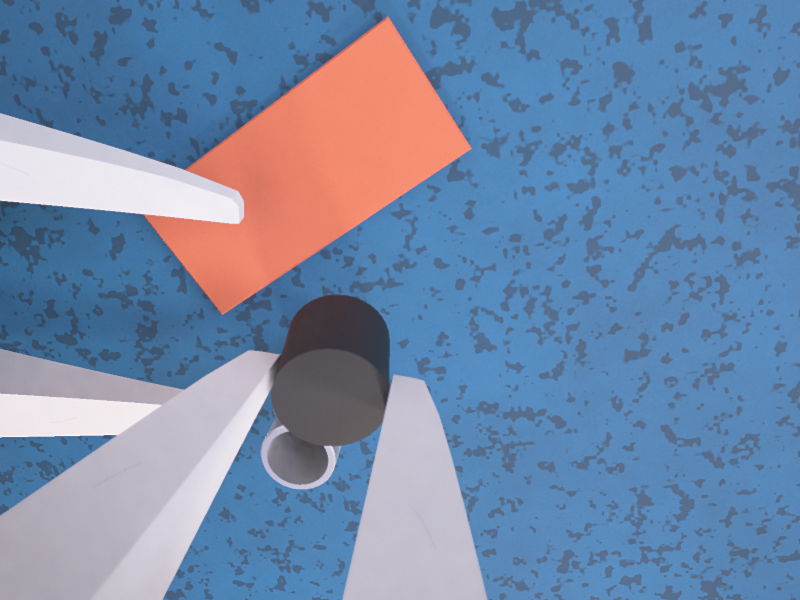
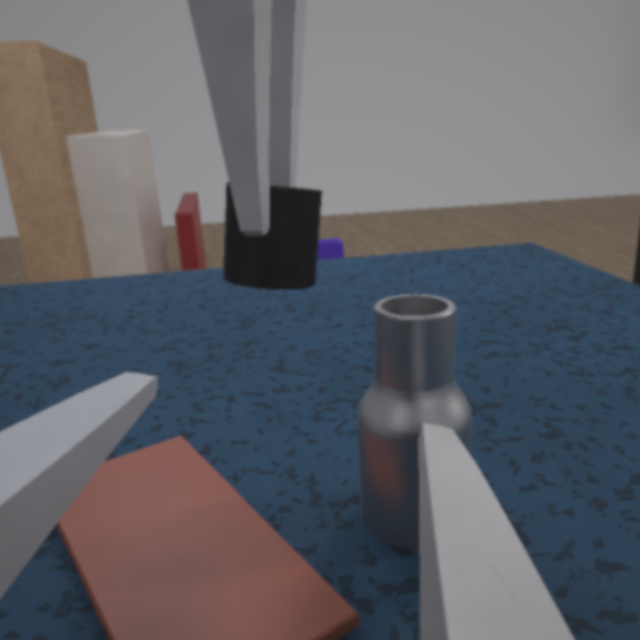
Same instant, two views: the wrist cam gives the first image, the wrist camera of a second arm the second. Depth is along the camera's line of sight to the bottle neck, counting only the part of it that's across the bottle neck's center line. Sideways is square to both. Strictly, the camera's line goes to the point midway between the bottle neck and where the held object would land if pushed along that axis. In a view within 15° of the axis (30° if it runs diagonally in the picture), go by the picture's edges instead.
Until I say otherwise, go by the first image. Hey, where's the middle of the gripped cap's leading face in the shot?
(339, 339)
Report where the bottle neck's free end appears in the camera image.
(297, 458)
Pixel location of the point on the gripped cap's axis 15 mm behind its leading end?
(334, 374)
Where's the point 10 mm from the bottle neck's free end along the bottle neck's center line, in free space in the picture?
(287, 481)
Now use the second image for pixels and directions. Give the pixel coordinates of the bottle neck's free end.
(414, 305)
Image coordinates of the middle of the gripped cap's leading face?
(269, 281)
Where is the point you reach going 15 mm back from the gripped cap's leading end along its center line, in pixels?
(272, 222)
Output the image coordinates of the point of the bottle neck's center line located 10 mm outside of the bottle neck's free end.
(414, 265)
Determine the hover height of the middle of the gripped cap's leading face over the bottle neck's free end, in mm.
4.2 mm
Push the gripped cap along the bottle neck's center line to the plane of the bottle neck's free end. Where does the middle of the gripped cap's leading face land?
(270, 296)
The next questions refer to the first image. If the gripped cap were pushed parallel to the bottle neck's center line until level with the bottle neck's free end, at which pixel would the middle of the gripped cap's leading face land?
(342, 332)
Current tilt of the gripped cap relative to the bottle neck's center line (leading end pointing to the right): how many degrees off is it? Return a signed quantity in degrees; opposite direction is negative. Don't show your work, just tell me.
-8
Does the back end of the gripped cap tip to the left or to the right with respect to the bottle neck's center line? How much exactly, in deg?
right, 8°
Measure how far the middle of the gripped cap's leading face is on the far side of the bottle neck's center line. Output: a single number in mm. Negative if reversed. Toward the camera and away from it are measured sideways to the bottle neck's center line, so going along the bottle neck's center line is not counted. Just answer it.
-38.1
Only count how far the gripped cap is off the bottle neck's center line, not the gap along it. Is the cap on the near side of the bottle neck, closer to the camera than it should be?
Yes
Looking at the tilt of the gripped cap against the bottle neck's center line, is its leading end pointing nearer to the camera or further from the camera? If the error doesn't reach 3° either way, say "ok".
nearer
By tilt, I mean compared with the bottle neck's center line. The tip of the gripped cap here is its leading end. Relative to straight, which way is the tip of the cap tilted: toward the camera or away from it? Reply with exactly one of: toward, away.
toward
